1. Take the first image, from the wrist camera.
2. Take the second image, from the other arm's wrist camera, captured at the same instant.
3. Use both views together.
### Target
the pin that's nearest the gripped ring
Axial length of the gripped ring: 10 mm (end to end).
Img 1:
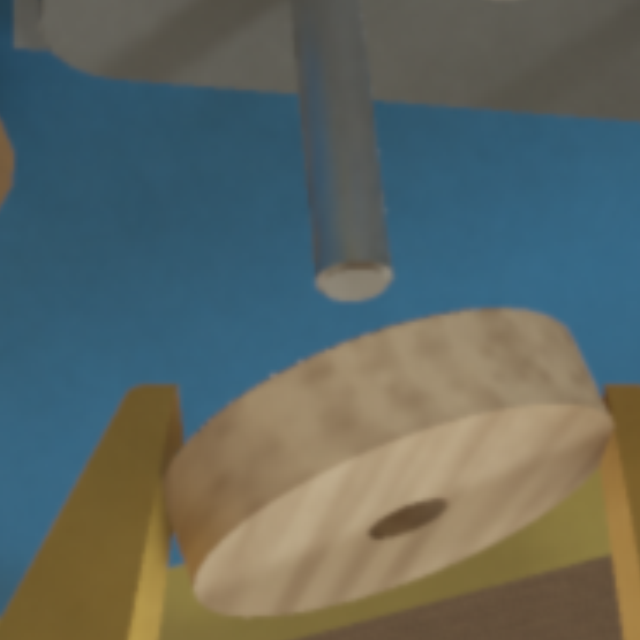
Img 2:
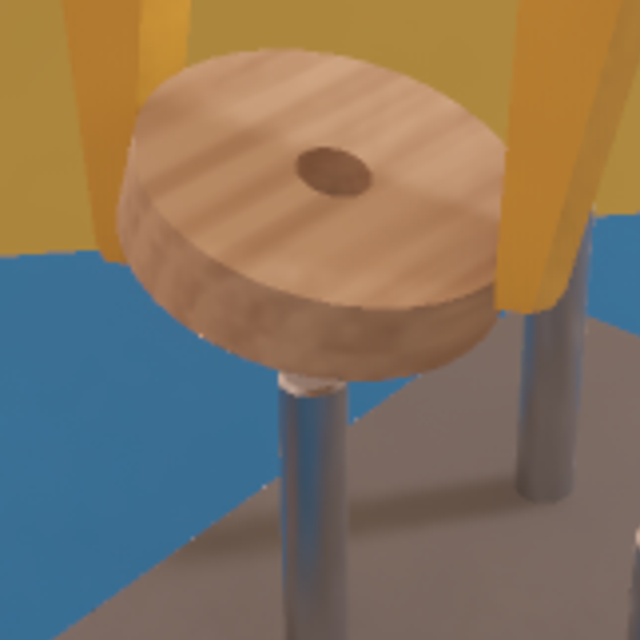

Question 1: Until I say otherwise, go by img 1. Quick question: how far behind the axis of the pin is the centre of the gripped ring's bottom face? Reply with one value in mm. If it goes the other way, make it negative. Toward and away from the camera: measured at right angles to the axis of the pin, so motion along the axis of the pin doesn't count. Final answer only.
0

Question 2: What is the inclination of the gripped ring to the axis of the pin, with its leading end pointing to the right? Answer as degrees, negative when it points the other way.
-15

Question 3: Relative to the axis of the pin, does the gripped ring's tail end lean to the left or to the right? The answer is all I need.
Right

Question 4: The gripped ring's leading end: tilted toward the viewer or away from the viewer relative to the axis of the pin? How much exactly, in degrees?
Toward, 1°
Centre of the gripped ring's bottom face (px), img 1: [371, 427]
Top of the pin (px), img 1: [354, 285]
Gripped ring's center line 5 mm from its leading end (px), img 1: [389, 473]
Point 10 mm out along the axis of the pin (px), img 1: [364, 374]
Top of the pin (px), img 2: [312, 372]
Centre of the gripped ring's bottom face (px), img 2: [312, 247]
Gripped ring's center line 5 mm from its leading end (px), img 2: [323, 210]
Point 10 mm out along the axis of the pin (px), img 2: [311, 294]
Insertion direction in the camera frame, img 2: [0.06, 0.75, 0.65]
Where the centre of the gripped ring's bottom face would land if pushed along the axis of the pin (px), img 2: [314, 371]
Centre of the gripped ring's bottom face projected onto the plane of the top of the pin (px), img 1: [356, 284]
